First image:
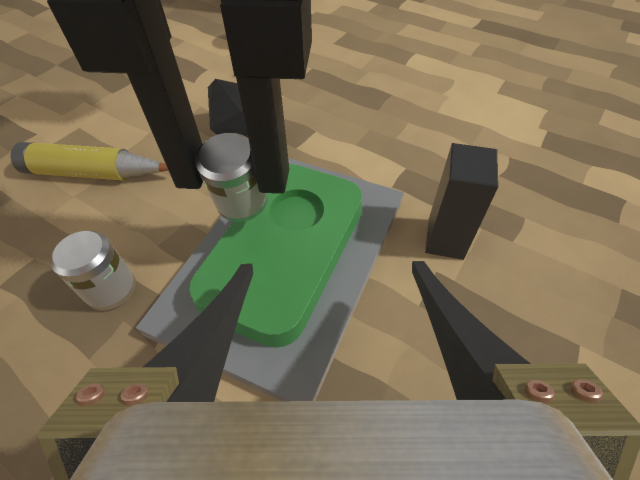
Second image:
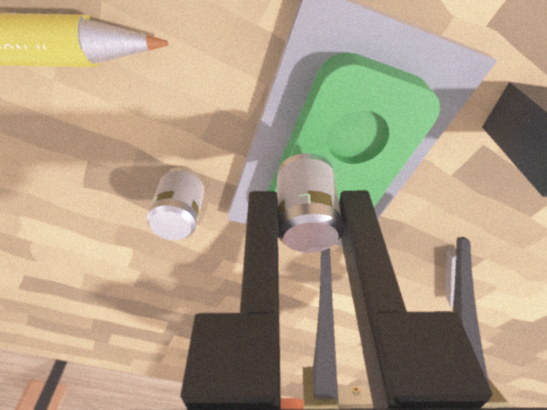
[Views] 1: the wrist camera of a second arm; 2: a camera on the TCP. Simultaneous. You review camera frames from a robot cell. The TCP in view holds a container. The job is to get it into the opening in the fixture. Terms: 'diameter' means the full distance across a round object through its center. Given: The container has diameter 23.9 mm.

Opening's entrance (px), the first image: (296, 209)
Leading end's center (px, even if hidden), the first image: (242, 201)
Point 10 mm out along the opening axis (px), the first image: (295, 195)
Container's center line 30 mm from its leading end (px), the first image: (227, 159)
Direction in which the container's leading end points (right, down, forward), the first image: [0.03, 0.47, 0.88]
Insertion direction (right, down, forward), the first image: [0.02, 0.60, 0.80]
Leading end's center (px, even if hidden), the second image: (305, 170)
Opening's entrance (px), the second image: (357, 138)
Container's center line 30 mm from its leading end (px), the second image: (309, 228)
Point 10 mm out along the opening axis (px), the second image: (362, 151)
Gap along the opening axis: 12.2 mm
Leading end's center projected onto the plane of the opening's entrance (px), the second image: (303, 154)
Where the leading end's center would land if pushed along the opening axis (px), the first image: (246, 218)
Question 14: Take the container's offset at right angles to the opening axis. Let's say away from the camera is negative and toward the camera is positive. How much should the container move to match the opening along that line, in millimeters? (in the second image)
+1.2 mm
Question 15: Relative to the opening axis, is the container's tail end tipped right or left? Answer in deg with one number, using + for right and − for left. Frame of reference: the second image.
-2.5
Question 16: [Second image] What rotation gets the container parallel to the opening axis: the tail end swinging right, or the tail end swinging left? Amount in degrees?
Right, 2.5°
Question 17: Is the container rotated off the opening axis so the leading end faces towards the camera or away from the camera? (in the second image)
Towards
